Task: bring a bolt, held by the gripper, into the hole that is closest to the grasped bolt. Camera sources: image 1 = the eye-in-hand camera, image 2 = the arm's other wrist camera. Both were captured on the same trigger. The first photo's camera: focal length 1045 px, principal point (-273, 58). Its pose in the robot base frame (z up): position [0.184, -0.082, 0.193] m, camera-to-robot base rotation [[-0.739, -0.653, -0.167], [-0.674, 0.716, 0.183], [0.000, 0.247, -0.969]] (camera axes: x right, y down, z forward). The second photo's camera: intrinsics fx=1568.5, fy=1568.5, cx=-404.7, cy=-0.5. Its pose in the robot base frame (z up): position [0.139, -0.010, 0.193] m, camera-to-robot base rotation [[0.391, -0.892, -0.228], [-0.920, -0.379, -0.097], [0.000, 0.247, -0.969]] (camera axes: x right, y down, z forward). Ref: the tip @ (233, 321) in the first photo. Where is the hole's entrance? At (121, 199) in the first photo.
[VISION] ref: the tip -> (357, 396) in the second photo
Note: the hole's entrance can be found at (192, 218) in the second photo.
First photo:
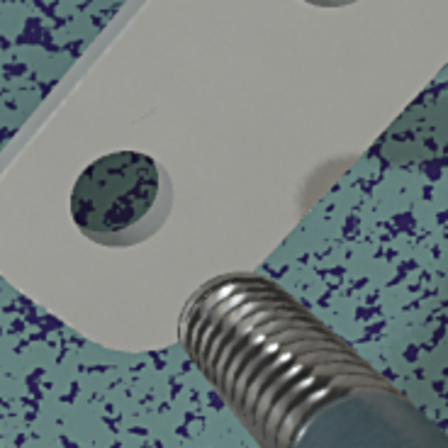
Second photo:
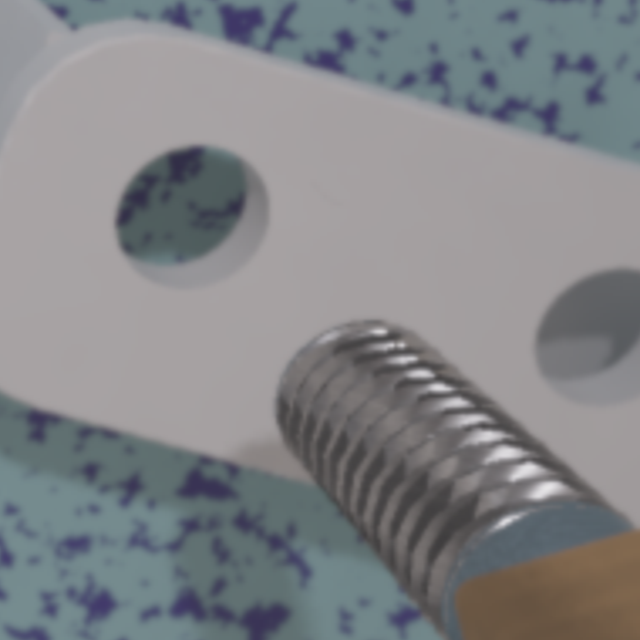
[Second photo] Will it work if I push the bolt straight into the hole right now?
Yes. It's lined up and straight, so guide it straight in.
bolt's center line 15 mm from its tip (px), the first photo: (314, 405)
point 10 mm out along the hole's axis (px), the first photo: (151, 230)
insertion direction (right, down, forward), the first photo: [0.00, -0.25, 0.97]
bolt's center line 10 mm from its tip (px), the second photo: (434, 476)
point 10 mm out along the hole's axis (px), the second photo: (237, 265)
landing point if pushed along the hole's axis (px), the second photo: (187, 217)
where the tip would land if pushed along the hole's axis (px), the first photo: (120, 203)
